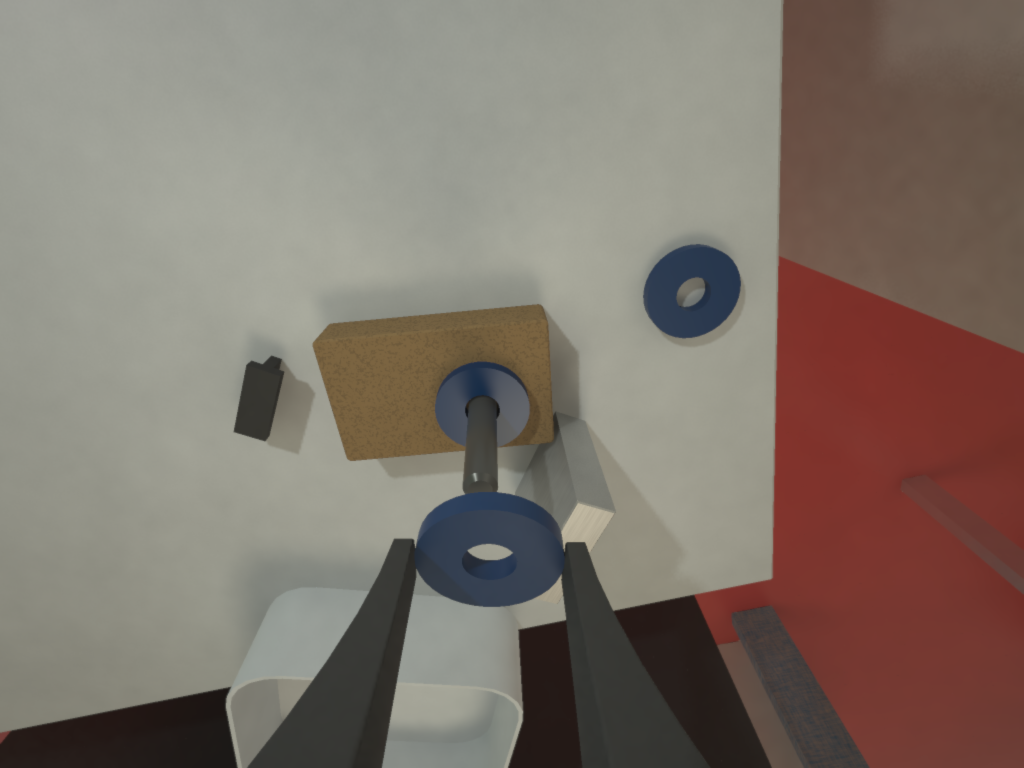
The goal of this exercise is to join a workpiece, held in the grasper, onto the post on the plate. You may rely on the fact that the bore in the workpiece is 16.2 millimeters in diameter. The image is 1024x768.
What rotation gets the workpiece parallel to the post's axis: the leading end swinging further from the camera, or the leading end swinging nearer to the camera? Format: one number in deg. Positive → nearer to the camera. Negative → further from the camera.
-5
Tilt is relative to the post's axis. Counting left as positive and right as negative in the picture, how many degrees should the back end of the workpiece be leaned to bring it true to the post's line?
-3°
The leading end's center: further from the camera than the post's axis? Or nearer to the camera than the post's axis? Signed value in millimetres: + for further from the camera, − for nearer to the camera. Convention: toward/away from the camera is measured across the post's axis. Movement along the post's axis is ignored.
-2.2
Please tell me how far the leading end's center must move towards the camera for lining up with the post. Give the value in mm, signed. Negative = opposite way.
-2.2
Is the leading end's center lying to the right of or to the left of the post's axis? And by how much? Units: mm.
3.6 mm right
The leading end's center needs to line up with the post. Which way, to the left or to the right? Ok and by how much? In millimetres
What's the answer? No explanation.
3.6 mm left
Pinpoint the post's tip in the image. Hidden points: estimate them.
(480, 490)
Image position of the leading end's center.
(490, 543)
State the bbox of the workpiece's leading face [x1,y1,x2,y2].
[418, 491, 562, 586]
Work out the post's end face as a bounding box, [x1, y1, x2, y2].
[467, 480, 492, 500]
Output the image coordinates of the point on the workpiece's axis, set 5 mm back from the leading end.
(489, 556)
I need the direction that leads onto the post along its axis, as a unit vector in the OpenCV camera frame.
[-0.04, -0.46, 0.89]
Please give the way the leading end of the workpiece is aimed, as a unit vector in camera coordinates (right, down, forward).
[0.01, -0.53, 0.85]
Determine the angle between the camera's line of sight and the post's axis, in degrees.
40
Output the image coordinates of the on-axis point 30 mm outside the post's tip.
(478, 557)
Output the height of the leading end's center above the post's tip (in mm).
26.5
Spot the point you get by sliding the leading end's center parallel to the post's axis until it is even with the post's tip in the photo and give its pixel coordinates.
(490, 485)
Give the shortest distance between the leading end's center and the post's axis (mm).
4.2
